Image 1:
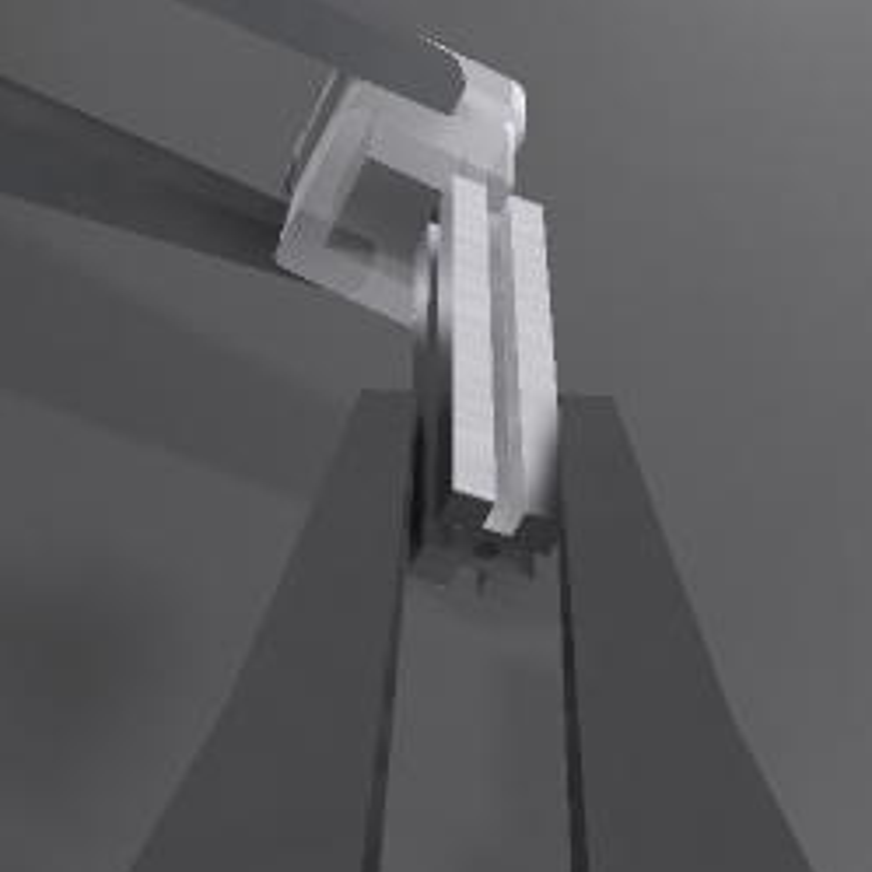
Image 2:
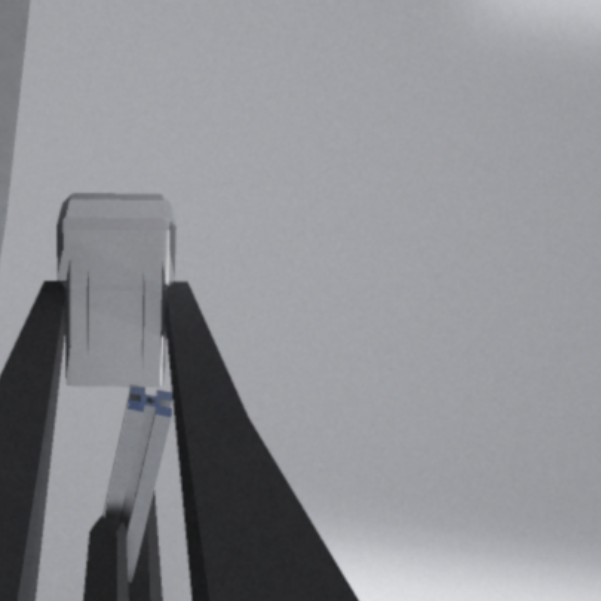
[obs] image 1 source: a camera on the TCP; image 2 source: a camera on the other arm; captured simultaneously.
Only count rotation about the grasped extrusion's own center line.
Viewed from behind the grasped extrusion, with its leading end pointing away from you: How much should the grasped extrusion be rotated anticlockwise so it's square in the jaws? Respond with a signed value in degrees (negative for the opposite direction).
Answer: +22.2
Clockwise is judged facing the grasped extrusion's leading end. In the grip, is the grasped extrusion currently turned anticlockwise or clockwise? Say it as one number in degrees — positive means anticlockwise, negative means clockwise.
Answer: +22.2
